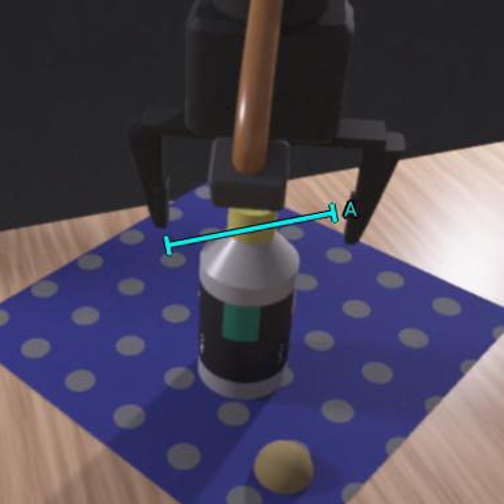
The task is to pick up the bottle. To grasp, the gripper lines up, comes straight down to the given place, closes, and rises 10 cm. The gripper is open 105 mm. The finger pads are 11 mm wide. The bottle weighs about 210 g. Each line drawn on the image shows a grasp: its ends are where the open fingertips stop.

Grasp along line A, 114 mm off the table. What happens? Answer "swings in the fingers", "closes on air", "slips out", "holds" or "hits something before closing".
holds
